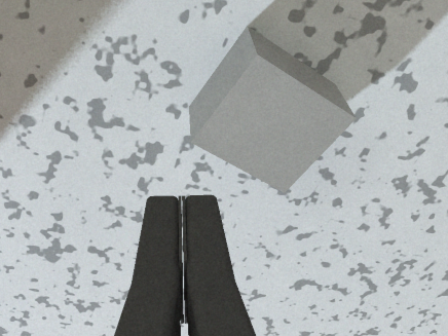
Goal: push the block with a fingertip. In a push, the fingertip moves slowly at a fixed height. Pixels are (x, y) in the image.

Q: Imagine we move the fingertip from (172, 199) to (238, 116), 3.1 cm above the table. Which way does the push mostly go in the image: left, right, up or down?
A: up

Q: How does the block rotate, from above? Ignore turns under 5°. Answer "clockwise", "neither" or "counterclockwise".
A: clockwise
